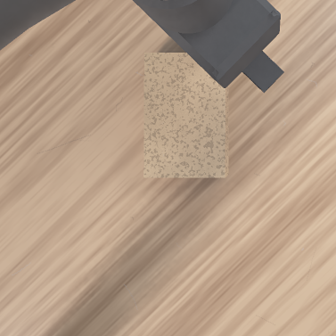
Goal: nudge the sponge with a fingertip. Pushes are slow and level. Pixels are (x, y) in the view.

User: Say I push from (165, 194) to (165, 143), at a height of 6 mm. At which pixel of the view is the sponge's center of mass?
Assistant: (187, 115)

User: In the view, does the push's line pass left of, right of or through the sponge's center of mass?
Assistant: Left of it

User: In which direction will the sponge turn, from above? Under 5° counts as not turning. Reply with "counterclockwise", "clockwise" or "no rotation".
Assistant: clockwise
